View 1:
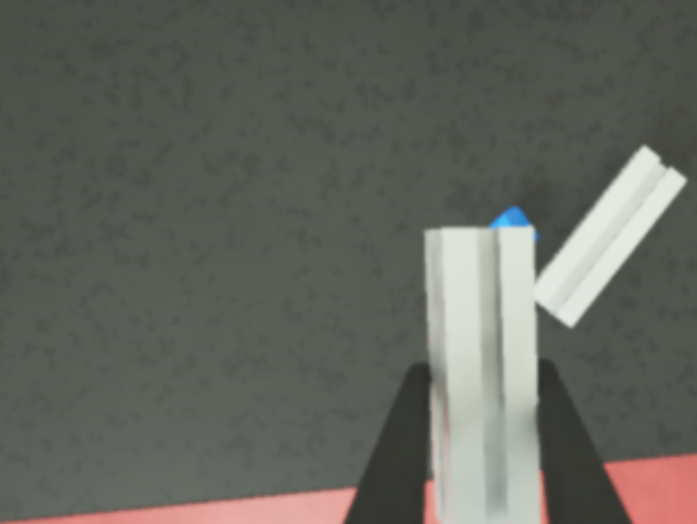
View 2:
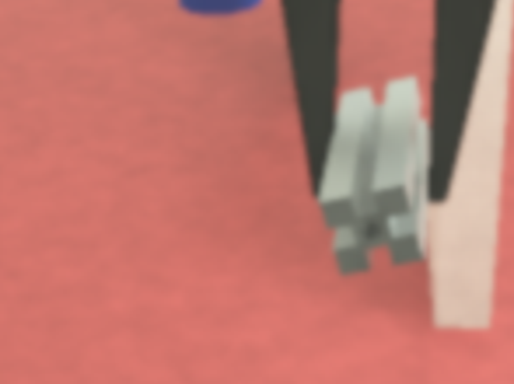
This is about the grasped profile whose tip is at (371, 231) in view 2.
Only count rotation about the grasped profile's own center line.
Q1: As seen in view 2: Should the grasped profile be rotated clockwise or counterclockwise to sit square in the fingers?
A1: clockwise
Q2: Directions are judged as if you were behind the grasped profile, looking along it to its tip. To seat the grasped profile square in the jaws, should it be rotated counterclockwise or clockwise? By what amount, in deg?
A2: 14° counterclockwise
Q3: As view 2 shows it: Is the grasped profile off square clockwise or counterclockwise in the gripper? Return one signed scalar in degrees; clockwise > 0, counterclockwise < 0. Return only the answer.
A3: -14
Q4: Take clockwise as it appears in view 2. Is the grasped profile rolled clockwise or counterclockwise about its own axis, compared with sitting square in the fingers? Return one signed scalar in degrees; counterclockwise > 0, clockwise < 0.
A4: 14
